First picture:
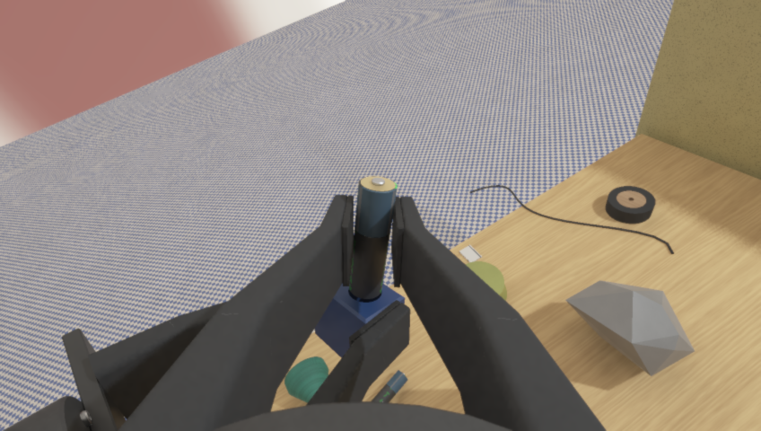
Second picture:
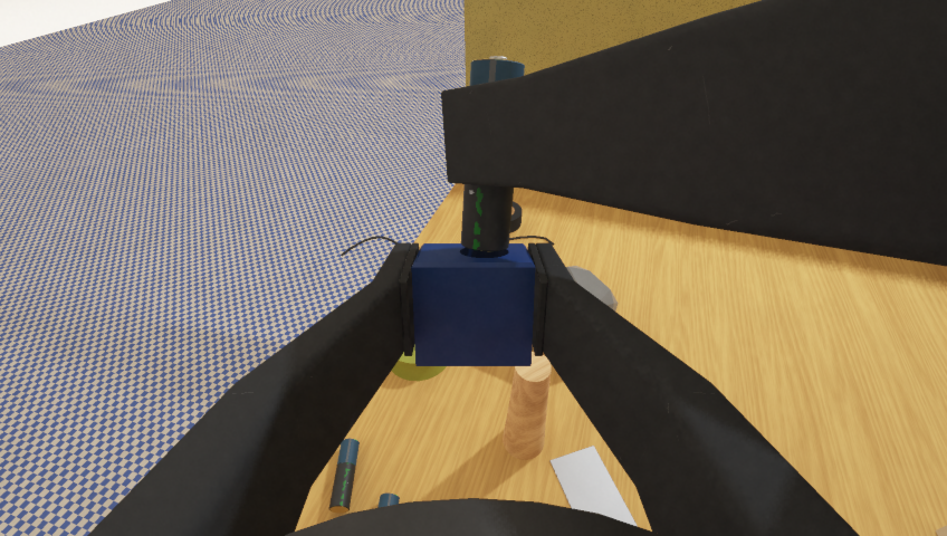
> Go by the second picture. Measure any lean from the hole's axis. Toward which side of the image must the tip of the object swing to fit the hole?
Right
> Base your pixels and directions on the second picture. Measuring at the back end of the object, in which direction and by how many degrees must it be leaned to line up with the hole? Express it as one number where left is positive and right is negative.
+4°
